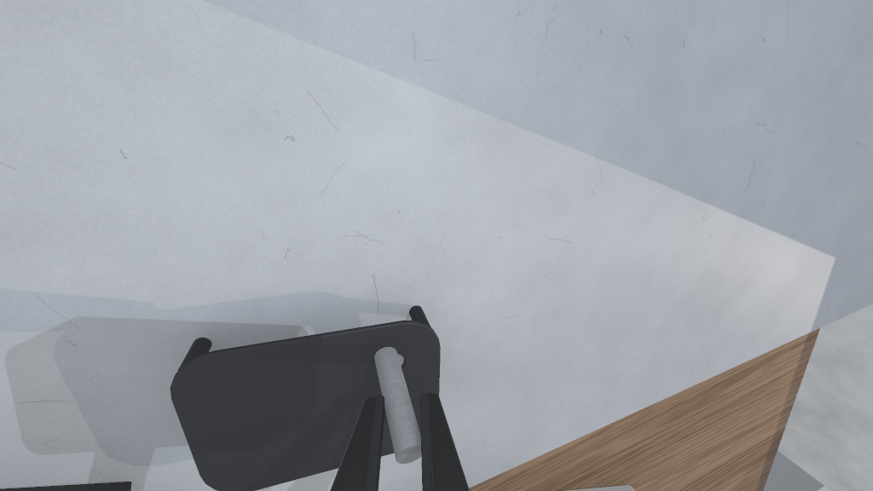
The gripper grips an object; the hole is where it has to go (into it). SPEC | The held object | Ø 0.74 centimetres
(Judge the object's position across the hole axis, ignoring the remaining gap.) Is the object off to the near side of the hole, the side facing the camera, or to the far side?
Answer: near
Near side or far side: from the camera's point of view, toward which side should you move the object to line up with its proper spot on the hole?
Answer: Far side
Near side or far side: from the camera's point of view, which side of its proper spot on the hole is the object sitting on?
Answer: Near side
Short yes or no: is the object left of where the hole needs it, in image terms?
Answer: Yes
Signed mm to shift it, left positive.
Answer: -1.6 mm
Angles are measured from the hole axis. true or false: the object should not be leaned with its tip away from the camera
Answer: false
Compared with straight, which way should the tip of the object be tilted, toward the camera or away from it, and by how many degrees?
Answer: Away from the camera, 9°
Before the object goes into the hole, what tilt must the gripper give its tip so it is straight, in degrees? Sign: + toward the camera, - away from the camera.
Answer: -9°
